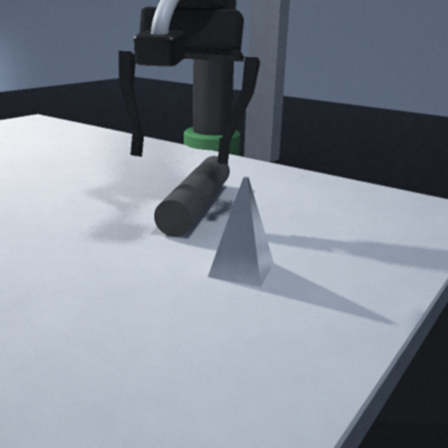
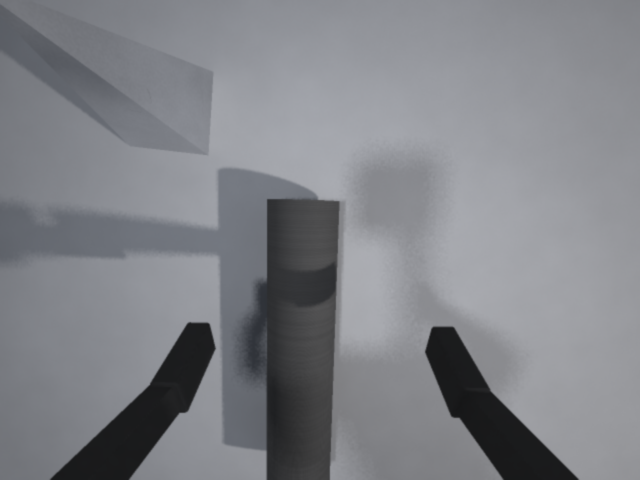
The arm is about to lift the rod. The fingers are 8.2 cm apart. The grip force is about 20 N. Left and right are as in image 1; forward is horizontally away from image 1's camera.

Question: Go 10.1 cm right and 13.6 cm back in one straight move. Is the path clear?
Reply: No
